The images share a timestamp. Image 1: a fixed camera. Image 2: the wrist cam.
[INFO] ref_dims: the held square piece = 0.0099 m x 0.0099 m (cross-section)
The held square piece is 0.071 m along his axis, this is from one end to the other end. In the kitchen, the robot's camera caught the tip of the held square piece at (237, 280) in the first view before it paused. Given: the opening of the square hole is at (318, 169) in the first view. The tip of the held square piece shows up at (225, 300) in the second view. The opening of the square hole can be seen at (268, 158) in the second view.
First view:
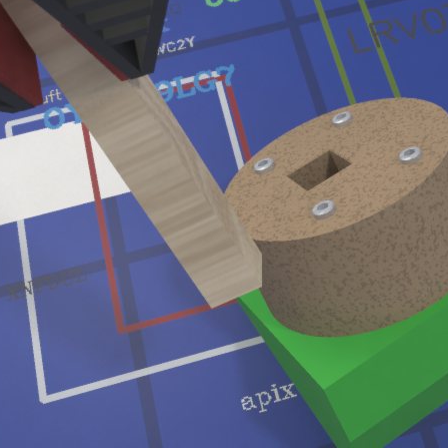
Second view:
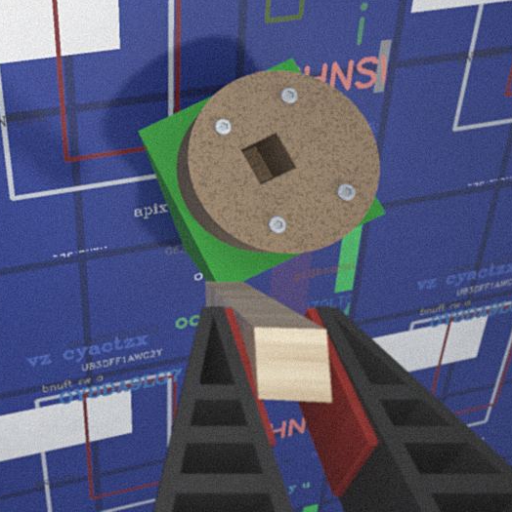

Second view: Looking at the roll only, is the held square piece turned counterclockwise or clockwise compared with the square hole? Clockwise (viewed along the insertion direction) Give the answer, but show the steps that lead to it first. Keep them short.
Across its tip, its midline runs from (224, 281) to (226, 319)
Matched to the square hole, that would run from (216, 283) to (234, 318)
So it's rolled about 25° clockwise
=> clockwise
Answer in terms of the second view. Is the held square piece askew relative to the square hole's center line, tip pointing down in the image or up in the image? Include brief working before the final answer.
Tip at (225, 300)
50 mm back along its center line: (263, 336)
If it were straight, that would be at (286, 326)
The difference has a component of 10.3 px down in the image
At about 5.78 px/mm, that's 10.3 / 5.78 = 1.8 mm
Its back end leans asin(1.8 / 50) = 2° that way, so its tip points up in the image
=> up
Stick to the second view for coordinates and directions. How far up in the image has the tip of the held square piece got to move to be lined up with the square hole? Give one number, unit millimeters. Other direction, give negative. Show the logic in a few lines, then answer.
Tip at (225, 300), square hole at (268, 158)
Gap along the axis ≈ 4.3 mm
Pushed straight in, it lands at (221, 299)
Its miss has a component of 141.0 px down in the image
Scale that way ≈ 3.59 px/mm
Offset = 141.0 / 3.59 = 39.3 mm
=> 39.3
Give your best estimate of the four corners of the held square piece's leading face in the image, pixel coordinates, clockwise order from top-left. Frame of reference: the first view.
(214, 275), (261, 254), (261, 286), (211, 308)
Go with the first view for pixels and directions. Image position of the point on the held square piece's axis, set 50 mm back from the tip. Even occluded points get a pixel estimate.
(85, 51)
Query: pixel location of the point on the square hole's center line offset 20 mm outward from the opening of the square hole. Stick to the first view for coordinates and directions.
(283, 89)
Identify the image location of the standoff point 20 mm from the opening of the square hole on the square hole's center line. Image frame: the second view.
(292, 145)
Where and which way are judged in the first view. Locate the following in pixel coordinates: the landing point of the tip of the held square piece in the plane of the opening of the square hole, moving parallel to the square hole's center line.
(246, 299)
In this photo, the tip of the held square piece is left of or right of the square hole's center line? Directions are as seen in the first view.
left
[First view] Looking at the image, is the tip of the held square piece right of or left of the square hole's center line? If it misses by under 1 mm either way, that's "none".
left
